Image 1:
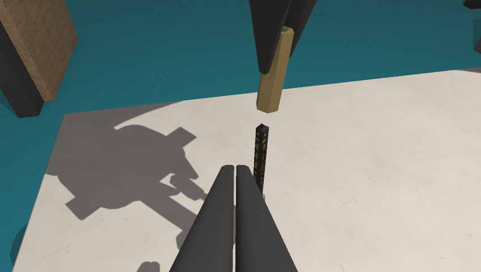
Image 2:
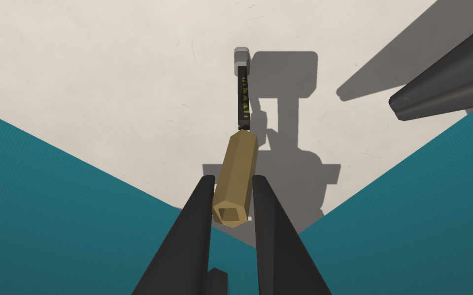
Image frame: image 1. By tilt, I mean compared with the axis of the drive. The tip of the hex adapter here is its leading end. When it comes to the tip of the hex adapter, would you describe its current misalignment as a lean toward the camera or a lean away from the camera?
Toward
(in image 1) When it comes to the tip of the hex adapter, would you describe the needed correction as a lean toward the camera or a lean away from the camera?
Away
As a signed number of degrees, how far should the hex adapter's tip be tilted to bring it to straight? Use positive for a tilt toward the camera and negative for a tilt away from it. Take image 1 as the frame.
-7°
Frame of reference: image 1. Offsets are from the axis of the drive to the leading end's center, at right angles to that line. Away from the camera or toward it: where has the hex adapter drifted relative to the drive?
Toward it
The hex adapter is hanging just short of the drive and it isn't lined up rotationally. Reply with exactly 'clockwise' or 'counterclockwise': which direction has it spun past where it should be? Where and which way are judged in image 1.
counterclockwise
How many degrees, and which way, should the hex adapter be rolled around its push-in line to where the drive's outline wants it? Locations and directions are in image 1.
11° clockwise.
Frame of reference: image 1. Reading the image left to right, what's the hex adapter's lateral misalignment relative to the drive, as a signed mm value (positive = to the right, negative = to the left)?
+1.6 mm
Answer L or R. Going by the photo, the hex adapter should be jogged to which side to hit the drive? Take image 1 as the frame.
L
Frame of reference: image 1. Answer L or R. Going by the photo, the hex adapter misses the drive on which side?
R
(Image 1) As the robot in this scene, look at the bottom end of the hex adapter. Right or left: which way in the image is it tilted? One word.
left
